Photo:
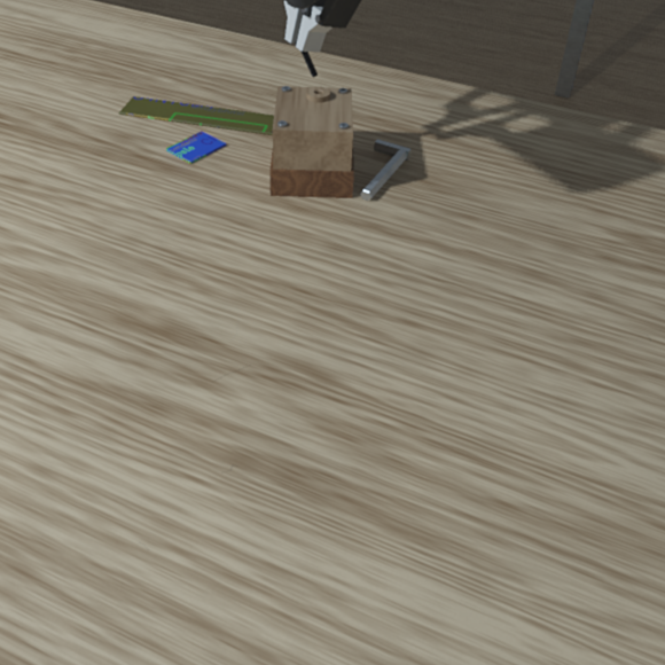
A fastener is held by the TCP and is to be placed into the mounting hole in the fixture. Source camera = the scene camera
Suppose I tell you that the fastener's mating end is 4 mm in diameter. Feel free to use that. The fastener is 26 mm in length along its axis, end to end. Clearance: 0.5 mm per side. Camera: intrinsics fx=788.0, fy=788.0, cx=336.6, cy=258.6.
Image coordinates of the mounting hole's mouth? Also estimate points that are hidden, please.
[318, 91]
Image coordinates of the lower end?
[314, 75]
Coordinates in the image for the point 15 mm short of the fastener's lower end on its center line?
[306, 56]
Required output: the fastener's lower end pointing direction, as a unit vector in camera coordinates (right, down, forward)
[0.31, 0.57, 0.76]
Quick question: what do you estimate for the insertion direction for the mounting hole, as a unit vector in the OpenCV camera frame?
[-0.04, 0.78, 0.63]
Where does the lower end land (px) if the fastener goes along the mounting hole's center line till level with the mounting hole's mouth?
[314, 92]
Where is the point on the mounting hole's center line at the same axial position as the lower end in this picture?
[319, 74]
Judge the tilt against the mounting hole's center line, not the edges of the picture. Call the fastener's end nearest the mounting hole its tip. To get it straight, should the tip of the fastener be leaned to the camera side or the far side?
Lean it 15° to the camera side.
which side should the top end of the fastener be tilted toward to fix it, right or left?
right
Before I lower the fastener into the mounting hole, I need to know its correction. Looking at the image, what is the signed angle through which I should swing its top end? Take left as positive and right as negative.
-20°
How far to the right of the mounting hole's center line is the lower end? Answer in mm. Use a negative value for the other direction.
-2.6
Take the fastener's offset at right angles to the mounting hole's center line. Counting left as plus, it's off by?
2.6 mm
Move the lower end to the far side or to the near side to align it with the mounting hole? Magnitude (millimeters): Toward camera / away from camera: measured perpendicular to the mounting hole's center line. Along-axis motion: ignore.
Far side, 1.0 mm
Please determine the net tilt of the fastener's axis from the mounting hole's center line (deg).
25 deg
